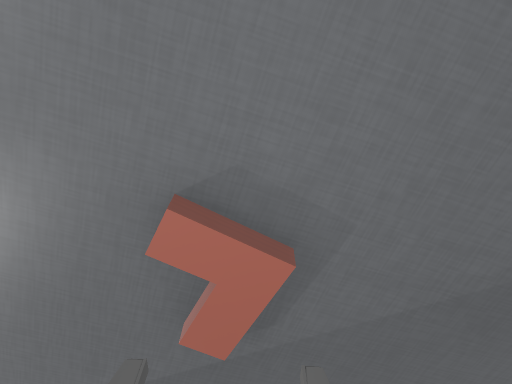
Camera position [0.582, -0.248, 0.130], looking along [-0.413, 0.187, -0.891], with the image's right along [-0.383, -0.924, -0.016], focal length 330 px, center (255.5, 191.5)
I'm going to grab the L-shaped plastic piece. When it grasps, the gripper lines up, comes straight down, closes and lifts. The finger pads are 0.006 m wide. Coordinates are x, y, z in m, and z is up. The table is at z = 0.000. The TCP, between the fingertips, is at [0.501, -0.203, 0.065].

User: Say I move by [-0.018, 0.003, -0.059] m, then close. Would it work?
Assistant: Yes

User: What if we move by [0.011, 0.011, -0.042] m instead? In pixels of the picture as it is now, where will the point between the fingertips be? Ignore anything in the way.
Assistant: [198, 261]
